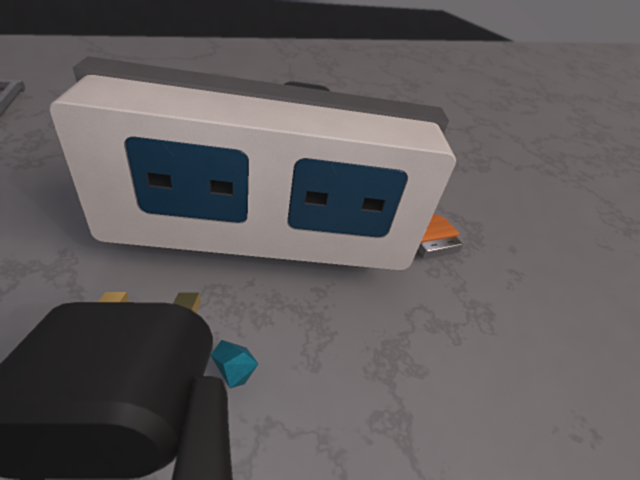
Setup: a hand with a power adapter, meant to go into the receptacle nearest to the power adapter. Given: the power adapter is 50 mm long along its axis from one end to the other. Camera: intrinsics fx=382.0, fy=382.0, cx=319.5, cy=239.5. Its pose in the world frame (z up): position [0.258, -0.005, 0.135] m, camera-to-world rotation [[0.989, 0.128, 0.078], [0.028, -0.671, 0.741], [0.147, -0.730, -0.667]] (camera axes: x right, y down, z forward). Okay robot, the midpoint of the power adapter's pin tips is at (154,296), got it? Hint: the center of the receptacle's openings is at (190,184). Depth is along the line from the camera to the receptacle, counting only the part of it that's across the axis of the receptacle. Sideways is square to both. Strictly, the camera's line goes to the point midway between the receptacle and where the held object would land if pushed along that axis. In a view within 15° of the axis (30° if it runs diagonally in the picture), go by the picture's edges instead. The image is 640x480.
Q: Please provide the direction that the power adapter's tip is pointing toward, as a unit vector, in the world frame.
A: [0.00, 0.97, -0.24]
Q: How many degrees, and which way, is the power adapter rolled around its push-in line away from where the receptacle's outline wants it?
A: 7° counterclockwise.
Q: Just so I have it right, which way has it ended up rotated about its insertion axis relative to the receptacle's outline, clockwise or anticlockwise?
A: Anticlockwise
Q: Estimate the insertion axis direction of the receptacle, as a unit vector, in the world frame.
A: [-0.04, 1.00, 0.00]
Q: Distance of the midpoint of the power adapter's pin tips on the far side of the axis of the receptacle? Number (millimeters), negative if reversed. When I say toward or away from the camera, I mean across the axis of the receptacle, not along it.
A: 13.7
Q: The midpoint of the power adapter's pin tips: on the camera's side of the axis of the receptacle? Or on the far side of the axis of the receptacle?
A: Far side
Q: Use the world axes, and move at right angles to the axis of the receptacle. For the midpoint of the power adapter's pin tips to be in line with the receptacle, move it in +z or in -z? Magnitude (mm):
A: 13.8 mm +z
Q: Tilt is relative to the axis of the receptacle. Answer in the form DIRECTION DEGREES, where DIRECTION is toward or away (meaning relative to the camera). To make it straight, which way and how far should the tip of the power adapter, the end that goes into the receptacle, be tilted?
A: toward 12
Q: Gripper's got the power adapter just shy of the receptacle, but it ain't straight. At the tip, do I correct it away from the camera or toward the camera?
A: Toward
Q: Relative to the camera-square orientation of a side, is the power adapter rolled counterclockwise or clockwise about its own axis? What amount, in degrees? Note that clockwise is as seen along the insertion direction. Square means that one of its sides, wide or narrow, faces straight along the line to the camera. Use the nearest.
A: 34° counterclockwise
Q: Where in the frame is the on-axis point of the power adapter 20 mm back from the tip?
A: (126,343)
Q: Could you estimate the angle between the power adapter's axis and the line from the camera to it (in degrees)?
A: 42
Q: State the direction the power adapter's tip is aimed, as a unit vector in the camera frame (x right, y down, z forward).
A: [-0.01, -0.48, 0.88]
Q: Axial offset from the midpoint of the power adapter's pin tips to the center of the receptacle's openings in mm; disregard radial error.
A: 41.1 mm
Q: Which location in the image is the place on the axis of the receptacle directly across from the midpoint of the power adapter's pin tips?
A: (155,266)
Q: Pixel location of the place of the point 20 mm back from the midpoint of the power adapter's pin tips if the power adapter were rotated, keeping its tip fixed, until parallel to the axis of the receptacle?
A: (131,354)
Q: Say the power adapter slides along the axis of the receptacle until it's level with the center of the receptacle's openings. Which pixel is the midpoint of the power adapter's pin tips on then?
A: (187,213)
